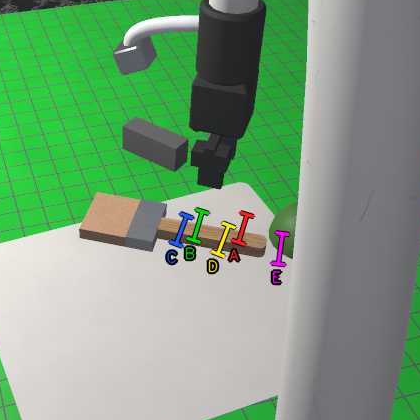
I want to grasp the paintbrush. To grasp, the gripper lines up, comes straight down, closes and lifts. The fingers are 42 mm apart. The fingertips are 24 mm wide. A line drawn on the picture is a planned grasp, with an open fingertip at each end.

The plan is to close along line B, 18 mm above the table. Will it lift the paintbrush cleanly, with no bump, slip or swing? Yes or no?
No
